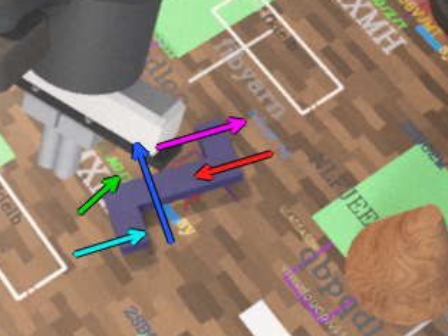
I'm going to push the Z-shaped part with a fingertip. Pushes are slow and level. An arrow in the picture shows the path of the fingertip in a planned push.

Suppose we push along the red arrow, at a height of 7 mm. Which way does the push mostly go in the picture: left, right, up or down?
left

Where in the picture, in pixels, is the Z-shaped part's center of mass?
(172, 185)

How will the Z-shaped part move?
It slides along with almost no turn.
